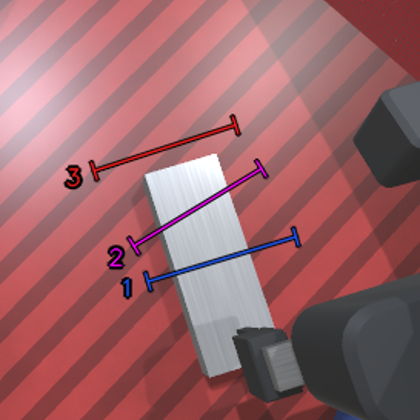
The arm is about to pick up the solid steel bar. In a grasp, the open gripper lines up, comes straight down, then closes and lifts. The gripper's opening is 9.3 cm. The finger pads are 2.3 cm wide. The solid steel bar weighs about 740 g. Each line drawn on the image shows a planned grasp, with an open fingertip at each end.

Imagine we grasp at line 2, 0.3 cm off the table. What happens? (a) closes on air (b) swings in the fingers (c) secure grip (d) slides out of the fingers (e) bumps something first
b
